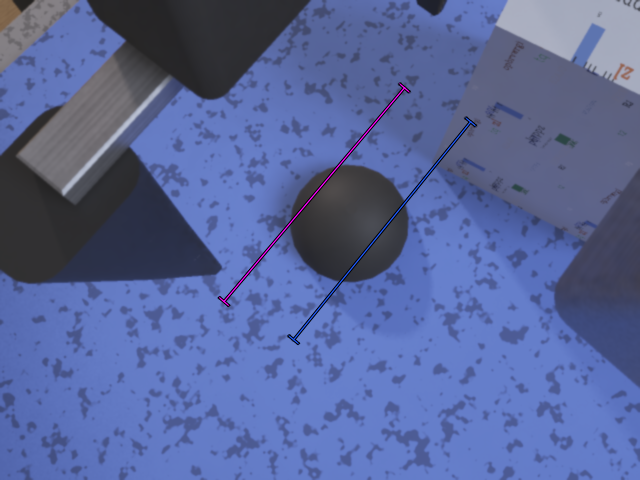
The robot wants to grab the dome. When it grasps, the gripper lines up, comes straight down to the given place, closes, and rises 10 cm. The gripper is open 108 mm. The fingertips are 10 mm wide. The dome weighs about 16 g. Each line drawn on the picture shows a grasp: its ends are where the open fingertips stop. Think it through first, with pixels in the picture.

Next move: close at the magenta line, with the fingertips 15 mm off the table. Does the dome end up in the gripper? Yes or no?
Open fingertips: (224, 301) and (404, 87)
Way in: clear.
The fingers overlap it by 6 mm from their tips.
They meet a corner or a slope.
That's too steep for friction to hold.
Answer: No
